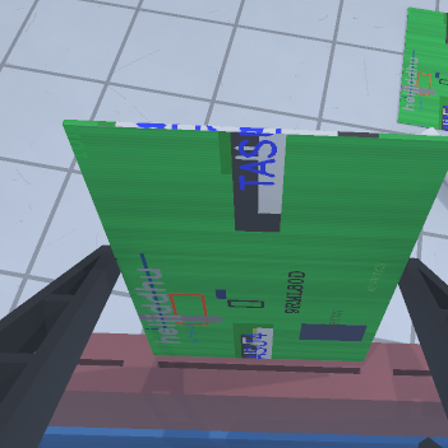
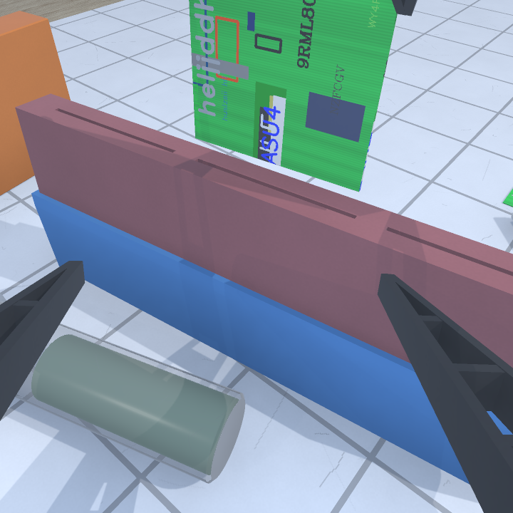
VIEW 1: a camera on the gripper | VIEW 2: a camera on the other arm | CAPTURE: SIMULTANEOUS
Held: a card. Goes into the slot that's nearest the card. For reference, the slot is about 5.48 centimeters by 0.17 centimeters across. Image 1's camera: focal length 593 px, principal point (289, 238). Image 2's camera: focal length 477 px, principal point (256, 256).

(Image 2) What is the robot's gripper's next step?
It's lined up and straight, so slide it straight in.
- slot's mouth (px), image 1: (259, 367)
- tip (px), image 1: (259, 357)
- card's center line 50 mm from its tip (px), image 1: (261, 261)
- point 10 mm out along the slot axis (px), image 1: (260, 354)
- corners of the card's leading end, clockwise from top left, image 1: (159, 352), (357, 358), (358, 361), (159, 356)
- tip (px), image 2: (271, 162)
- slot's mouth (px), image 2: (270, 186)
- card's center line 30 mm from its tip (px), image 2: (279, 55)
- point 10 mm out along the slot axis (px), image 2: (273, 156)
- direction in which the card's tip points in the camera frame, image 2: [-0.04, 0.76, 0.64]
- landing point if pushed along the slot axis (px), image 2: (270, 186)
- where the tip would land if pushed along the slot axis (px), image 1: (258, 367)
